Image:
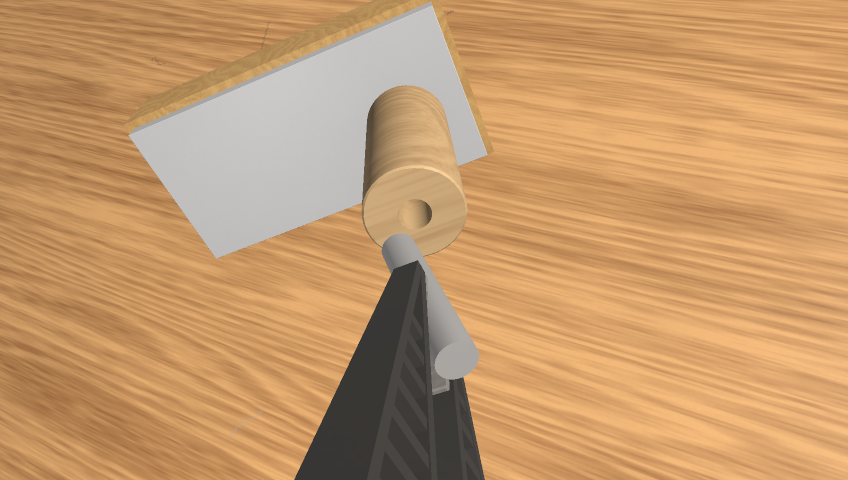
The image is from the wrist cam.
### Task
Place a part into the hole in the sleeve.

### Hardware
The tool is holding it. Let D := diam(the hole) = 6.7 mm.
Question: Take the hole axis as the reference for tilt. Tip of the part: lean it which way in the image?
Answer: Right
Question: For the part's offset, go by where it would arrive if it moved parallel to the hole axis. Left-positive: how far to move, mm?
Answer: -3.4 mm
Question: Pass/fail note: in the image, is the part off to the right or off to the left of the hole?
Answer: Off to the left
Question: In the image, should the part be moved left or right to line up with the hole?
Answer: Right
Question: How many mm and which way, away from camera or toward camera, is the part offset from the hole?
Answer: 1.0 mm away from the camera.
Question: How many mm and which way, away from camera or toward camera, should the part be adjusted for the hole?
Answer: 1.0 mm toward the camera.
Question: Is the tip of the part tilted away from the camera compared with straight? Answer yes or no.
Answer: yes
